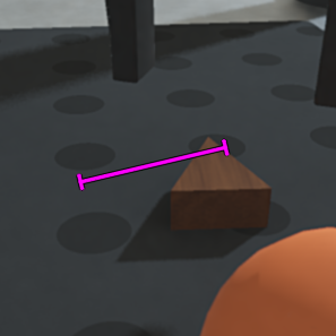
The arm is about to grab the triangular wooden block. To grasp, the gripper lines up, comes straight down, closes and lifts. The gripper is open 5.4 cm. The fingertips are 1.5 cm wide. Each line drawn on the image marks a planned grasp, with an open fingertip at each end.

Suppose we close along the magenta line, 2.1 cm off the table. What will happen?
The fingers miss it, and close on air.
